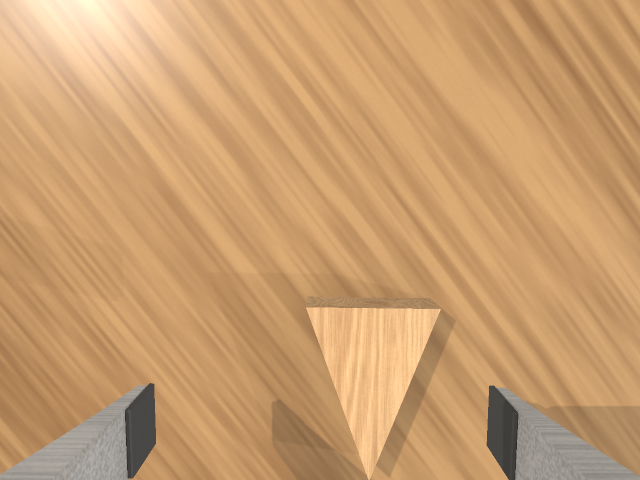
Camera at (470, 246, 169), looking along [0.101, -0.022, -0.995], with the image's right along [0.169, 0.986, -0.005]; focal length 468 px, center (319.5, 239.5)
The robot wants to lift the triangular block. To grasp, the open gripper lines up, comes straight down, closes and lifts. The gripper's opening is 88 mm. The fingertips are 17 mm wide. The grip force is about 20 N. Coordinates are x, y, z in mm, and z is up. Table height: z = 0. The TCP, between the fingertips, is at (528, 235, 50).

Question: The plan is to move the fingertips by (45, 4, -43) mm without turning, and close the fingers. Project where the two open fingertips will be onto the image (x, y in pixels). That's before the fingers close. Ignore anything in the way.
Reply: (231, 471) and (472, 472)

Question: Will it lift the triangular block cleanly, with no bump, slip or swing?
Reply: Yes

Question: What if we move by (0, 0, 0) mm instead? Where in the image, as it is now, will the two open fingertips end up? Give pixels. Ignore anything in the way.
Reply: (155, 413) and (487, 415)
